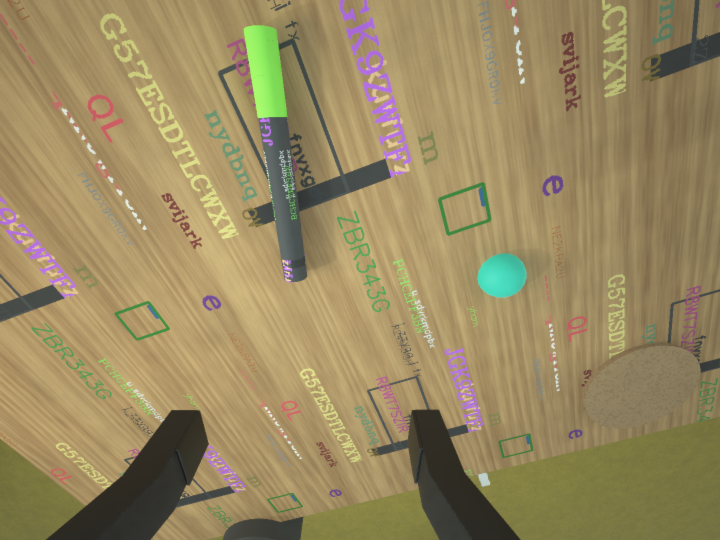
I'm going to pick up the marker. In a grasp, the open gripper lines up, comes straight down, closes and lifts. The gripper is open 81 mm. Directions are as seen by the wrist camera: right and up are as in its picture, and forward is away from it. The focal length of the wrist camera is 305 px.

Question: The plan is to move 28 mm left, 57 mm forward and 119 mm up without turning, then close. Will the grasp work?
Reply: No.

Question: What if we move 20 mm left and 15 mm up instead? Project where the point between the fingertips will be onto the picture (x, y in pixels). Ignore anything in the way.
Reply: [257, 389]

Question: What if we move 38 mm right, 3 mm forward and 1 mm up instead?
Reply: [402, 421]
